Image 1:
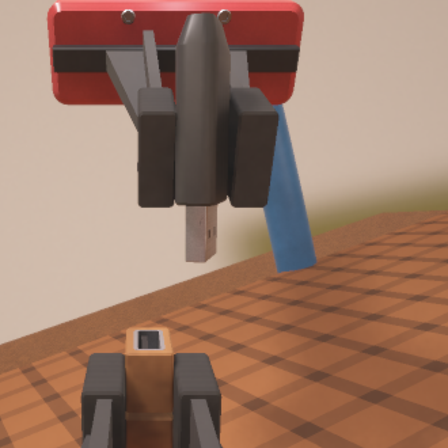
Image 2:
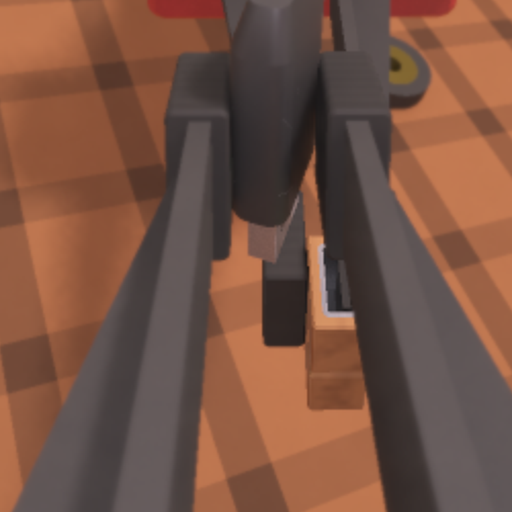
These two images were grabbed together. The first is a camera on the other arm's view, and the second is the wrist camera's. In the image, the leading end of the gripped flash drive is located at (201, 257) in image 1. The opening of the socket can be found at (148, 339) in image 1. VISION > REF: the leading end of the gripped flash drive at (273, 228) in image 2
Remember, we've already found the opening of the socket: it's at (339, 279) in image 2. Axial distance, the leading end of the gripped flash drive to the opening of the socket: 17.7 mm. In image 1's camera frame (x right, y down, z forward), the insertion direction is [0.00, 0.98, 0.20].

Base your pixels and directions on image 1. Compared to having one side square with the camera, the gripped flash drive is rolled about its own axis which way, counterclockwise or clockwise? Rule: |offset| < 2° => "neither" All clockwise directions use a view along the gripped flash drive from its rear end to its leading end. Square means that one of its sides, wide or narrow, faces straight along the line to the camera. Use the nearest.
clockwise
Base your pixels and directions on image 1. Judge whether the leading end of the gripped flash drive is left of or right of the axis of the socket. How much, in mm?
11.2 mm right
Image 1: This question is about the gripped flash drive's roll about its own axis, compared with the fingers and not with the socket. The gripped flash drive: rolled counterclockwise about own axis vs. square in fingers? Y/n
no
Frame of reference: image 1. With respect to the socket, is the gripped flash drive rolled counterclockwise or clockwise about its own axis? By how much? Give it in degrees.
19° clockwise
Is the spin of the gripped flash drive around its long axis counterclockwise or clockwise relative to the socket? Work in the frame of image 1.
clockwise
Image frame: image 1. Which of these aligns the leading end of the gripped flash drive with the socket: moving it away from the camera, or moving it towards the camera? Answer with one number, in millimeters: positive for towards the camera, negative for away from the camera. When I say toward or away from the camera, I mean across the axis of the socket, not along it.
3.9
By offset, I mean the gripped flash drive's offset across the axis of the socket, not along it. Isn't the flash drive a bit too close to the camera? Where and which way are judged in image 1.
No
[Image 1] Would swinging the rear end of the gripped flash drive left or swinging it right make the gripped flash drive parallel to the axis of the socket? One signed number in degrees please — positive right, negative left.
0
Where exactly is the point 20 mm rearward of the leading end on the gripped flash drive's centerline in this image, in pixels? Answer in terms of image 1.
(202, 164)
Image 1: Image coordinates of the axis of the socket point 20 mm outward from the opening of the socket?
(149, 249)
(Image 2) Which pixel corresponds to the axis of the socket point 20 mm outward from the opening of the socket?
(345, 201)
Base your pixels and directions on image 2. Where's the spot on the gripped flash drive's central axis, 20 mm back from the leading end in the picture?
(275, 138)
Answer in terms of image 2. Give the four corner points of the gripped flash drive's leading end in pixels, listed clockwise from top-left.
(271, 194), (298, 201), (275, 264), (247, 256)
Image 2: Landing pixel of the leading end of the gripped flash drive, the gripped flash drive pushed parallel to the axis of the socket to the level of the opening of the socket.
(272, 296)
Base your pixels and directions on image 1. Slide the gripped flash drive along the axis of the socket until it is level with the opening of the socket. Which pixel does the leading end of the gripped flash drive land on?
(199, 335)
